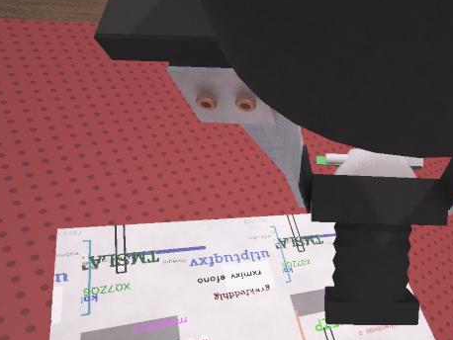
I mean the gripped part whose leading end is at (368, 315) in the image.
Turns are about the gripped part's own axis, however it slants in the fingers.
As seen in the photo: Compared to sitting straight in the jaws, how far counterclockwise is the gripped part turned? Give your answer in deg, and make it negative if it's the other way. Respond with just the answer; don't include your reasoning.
+7
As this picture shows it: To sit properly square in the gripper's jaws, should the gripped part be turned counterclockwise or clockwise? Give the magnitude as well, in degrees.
7 deg clockwise
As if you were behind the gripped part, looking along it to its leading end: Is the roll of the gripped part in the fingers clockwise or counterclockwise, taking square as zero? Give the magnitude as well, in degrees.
7 deg counterclockwise
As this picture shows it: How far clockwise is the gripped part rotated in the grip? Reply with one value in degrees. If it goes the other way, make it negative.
-7
